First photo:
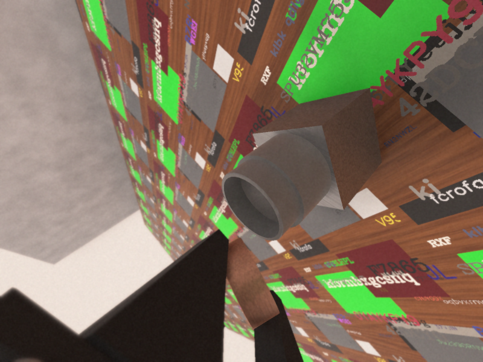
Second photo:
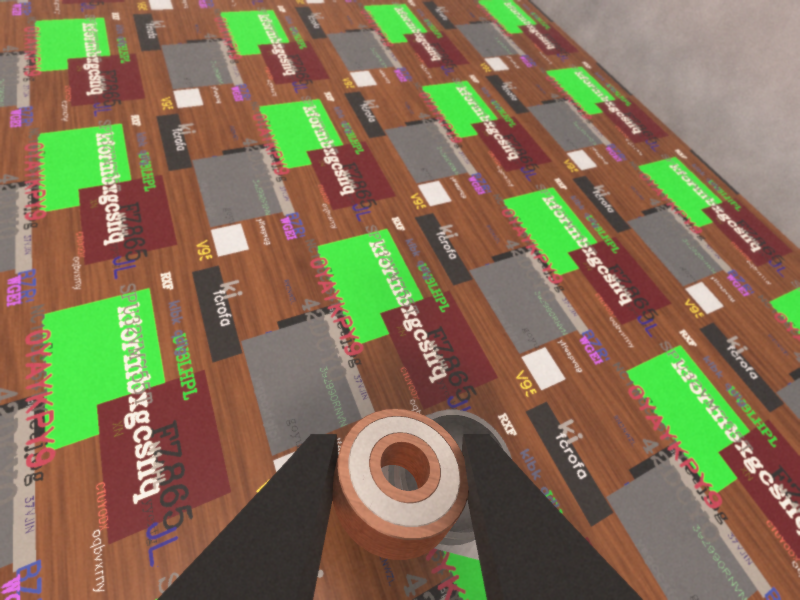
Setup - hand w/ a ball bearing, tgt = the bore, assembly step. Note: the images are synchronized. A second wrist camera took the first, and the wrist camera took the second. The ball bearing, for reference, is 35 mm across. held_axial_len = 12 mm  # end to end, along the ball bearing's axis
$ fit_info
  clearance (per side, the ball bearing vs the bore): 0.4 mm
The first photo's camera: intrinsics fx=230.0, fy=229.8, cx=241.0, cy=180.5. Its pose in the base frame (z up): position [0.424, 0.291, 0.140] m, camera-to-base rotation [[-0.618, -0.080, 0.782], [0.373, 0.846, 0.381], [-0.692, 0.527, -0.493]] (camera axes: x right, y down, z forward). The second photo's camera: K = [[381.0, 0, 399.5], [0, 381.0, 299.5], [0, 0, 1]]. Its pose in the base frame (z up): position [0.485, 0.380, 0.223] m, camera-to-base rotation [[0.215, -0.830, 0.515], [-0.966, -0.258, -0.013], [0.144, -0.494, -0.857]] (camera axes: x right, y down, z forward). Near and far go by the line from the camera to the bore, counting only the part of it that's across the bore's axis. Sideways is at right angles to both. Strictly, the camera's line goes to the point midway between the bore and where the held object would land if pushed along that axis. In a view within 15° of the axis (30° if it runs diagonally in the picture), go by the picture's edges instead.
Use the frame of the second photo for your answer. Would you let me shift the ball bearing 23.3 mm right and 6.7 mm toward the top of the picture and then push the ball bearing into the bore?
Not yet. Swing the ball bearing's tail end 6° left and 22° toward the bottom of the picture, pivoting on its leading end. Then make that move, and slide it straight in.
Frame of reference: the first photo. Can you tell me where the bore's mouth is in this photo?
[249, 208]
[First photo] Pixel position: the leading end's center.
[258, 273]
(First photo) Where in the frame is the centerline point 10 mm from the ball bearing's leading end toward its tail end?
[238, 284]
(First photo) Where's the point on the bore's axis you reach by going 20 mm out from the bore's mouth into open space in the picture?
[218, 235]
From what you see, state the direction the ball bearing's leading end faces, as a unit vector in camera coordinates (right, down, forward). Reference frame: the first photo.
[0.88, -0.44, 0.16]
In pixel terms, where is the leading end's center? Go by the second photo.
[394, 487]
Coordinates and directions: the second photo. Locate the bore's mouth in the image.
[458, 469]
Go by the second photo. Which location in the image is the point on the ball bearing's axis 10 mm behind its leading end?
[403, 469]
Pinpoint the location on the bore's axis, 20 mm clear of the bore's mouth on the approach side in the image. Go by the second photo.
[477, 461]
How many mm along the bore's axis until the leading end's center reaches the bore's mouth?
16.4 mm
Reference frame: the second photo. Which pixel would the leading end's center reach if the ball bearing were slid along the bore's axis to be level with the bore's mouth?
[388, 491]
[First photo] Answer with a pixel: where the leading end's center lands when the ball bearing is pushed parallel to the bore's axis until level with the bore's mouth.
[280, 248]
